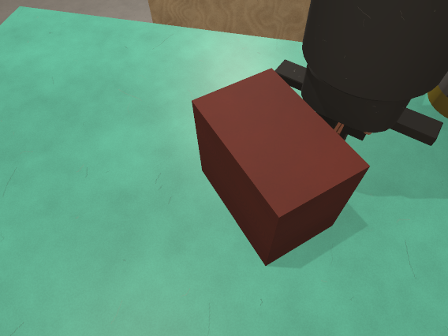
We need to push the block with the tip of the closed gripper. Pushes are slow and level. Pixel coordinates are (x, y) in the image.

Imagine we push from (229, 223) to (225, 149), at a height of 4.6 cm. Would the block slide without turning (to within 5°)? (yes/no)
no
